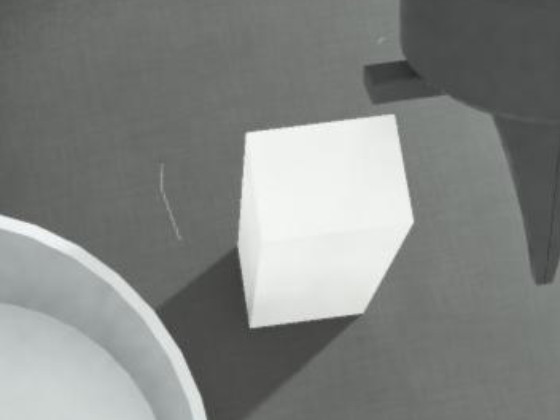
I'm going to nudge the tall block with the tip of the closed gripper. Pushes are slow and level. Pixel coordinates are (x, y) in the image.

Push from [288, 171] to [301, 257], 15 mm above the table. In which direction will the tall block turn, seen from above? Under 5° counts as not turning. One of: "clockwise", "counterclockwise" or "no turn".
no turn
